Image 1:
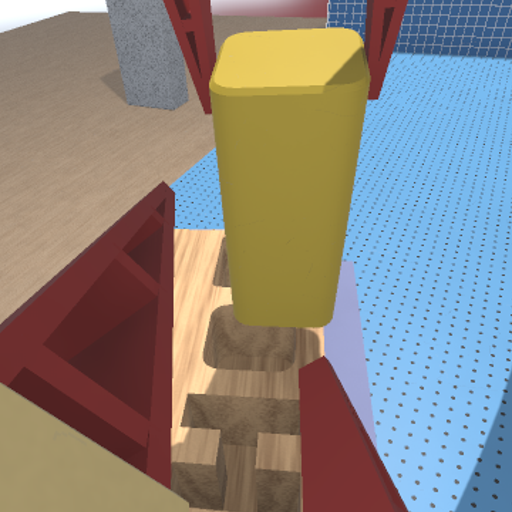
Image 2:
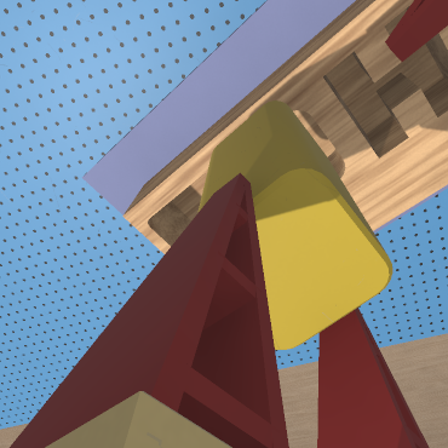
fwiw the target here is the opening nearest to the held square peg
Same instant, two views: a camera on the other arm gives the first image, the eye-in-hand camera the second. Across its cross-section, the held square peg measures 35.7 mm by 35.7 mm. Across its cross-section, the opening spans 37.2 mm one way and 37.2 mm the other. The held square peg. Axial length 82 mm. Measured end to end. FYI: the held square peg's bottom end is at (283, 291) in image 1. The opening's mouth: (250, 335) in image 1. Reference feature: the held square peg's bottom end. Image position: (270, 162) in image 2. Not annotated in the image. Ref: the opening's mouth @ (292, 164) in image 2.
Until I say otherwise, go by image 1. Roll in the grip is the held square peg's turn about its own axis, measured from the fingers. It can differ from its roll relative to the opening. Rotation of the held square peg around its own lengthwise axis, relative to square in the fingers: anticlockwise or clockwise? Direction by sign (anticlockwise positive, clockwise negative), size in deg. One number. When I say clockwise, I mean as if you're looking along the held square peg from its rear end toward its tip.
0

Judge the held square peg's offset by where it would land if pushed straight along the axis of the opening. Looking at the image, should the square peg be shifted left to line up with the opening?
Yes

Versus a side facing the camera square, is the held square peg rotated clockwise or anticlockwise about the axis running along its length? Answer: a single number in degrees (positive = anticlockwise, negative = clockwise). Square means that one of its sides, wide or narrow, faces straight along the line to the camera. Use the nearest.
-1

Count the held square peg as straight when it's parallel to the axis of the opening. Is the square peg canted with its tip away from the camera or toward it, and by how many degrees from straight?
Tip away from the camera, 6°

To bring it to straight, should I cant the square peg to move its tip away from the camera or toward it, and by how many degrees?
Tip toward the camera, 6°

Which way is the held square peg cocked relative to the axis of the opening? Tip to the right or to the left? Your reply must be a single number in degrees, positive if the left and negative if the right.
0
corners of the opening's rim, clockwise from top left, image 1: (213, 304), (296, 306), (295, 373), (199, 368)
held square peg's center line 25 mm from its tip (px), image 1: (284, 240)
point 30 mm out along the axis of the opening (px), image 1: (247, 280)
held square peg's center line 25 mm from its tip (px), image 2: (275, 184)
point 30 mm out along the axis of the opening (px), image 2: (294, 192)
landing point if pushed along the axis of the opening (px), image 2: (272, 142)
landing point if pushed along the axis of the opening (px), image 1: (282, 335)
